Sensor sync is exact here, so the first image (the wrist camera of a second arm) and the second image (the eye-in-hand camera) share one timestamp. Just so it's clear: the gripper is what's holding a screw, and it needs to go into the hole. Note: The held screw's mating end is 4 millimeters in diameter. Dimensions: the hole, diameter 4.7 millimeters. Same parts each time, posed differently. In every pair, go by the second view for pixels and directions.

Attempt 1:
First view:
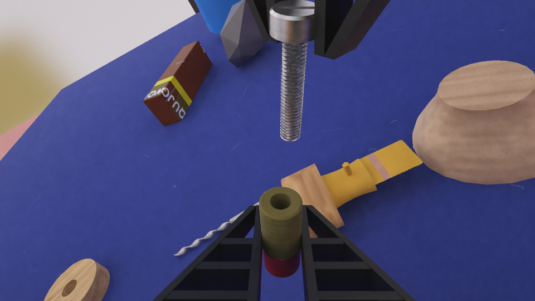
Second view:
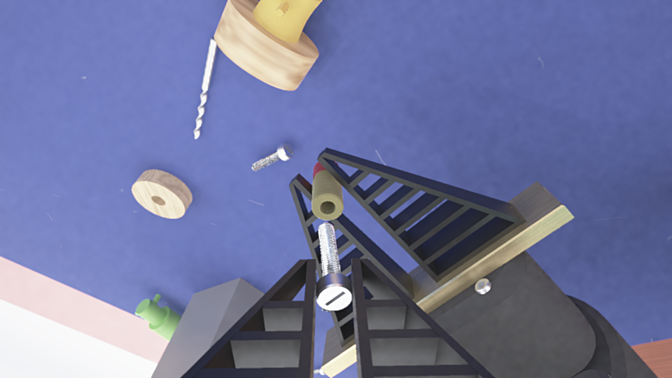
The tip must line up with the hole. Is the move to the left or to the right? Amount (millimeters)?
Right, 0.6 mm

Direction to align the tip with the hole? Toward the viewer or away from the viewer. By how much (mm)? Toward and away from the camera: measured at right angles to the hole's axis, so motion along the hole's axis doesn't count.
Away, 3.6 mm

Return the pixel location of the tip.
(326, 228)

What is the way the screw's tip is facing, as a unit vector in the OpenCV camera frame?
[-0.10, -0.52, 0.85]

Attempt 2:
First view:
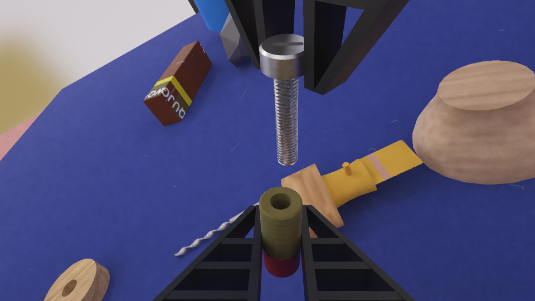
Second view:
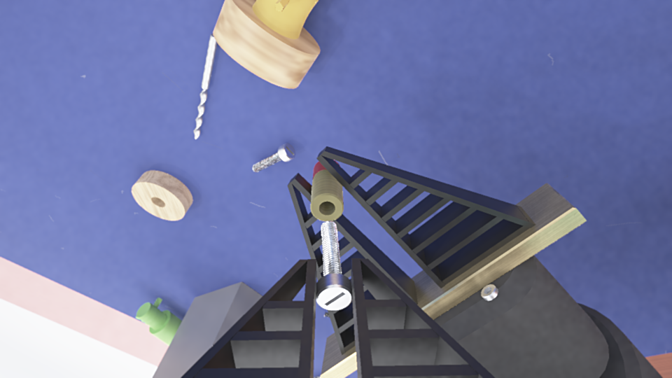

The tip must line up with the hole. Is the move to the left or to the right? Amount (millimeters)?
Left, 0.5 mm

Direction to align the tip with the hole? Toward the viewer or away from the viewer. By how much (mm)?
Away, 1.6 mm

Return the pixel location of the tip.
(328, 226)

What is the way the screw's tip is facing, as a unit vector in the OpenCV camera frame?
[-0.07, -0.55, 0.83]

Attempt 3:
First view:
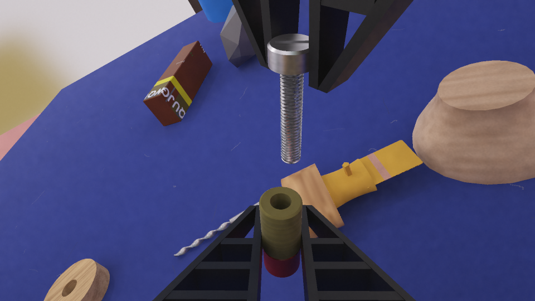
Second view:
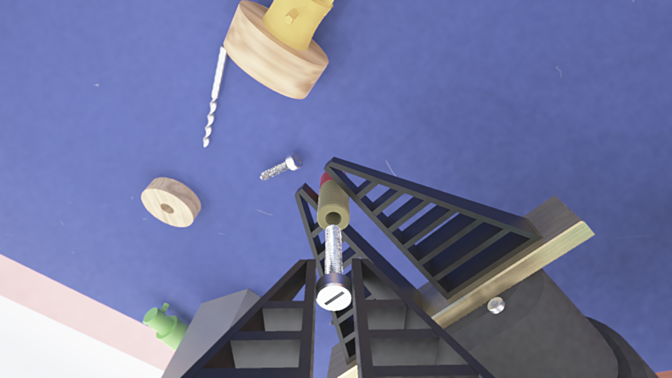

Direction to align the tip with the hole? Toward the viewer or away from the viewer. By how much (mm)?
Away, 3.1 mm

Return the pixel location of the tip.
(333, 230)

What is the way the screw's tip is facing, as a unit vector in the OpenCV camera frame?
[-0.02, -0.49, 0.87]

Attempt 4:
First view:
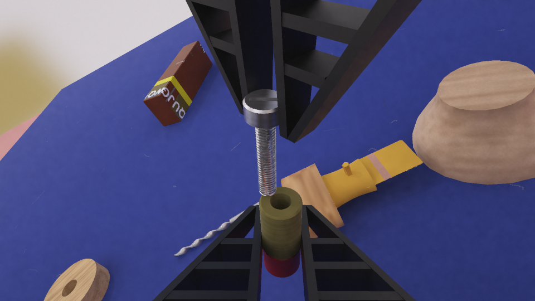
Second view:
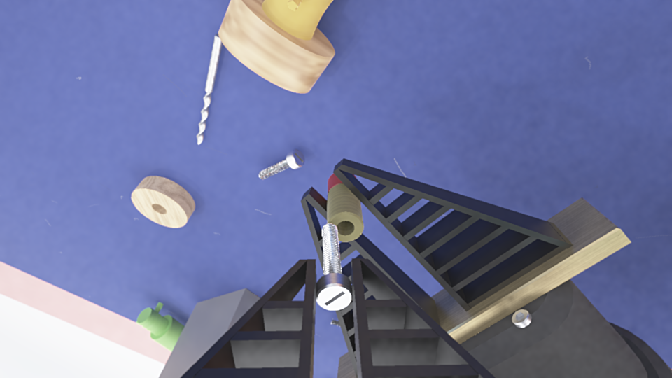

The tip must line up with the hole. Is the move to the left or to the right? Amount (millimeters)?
Right, 4.1 mm

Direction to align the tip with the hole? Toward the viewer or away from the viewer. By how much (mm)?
Away, 0.2 mm

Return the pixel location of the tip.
(329, 229)

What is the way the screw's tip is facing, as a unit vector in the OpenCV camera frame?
[-0.06, -0.51, 0.86]

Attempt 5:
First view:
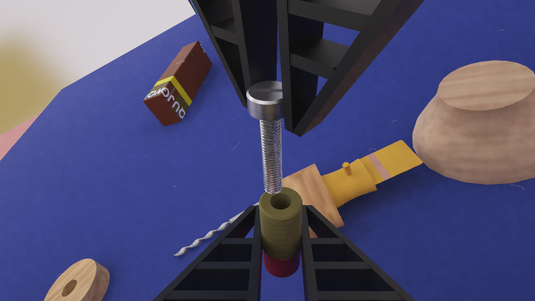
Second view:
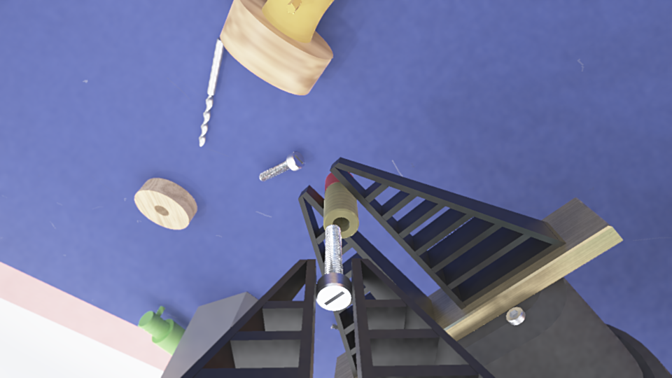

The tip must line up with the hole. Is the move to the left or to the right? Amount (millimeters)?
Right, 2.1 mm

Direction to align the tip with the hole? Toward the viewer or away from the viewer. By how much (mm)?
0.0 mm

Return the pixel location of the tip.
(333, 230)

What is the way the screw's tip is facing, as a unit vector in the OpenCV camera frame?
[-0.02, -0.49, 0.87]
